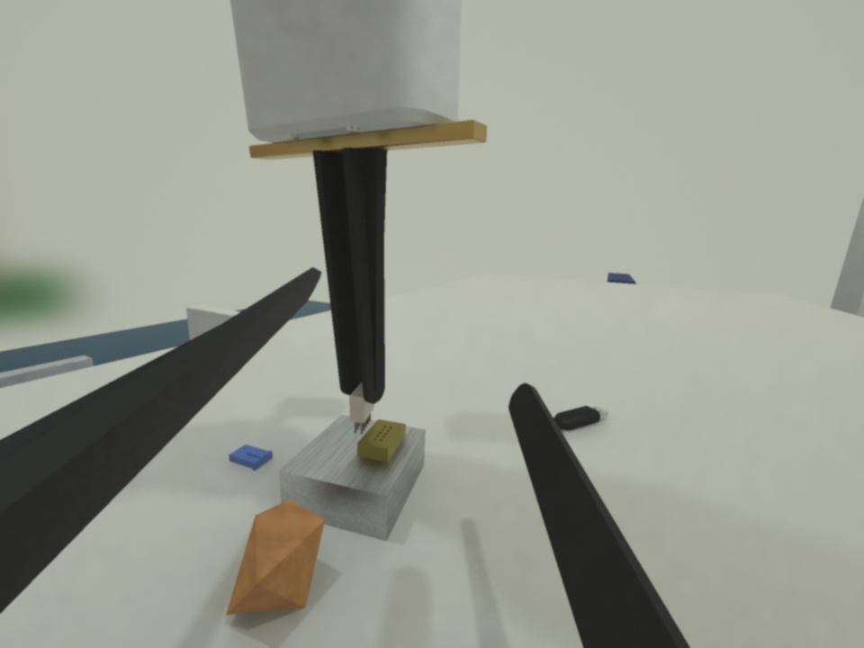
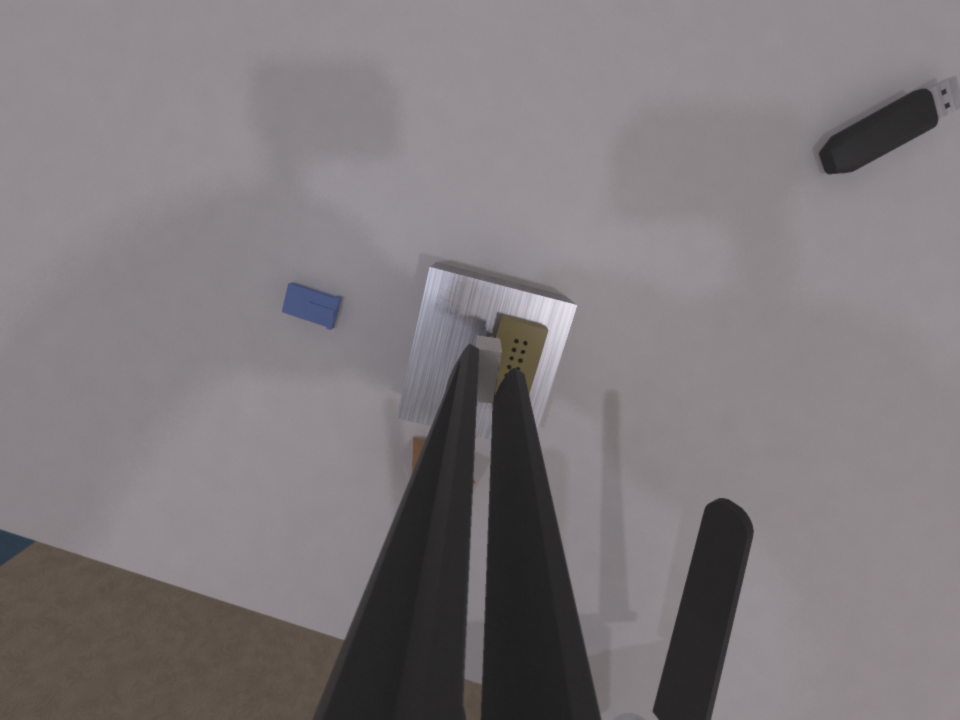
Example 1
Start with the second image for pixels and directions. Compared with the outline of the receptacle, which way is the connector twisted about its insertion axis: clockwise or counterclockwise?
It's twisted counterclockwise.
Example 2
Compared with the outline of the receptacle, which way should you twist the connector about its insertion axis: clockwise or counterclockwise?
Twist it clockwise.
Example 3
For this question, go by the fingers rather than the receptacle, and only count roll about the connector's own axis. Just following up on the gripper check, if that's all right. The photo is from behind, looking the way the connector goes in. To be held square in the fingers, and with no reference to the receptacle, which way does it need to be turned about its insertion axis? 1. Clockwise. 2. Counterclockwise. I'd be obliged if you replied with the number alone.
1
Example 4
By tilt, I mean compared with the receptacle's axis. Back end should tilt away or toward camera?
toward
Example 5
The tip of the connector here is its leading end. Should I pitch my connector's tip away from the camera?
Yes.
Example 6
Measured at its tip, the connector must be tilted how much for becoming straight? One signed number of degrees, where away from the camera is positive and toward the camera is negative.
+2°
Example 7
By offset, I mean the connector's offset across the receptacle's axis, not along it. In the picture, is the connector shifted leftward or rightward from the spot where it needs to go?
It's shifted leftward.
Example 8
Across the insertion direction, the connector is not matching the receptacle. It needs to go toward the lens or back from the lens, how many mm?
Back from the lens, 4.2 mm.
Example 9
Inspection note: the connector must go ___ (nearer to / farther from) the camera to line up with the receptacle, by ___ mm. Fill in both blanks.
Farther from, 4.2 mm
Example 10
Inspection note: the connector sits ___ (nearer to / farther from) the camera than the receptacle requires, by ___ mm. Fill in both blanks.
Nearer to, 4.2 mm
